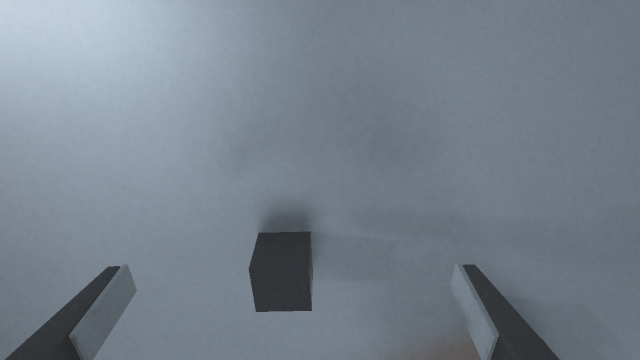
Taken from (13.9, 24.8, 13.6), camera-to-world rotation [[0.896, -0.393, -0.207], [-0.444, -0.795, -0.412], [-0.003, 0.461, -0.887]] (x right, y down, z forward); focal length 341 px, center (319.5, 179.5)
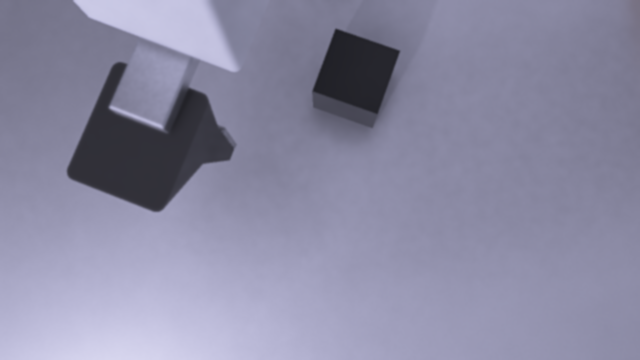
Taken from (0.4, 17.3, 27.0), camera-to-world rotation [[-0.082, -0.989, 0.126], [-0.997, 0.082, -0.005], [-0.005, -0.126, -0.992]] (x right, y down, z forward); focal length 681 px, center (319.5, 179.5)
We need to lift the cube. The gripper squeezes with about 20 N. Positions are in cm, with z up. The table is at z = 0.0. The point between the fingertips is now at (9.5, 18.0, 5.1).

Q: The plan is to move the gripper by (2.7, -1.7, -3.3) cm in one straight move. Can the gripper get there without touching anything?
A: Yes.
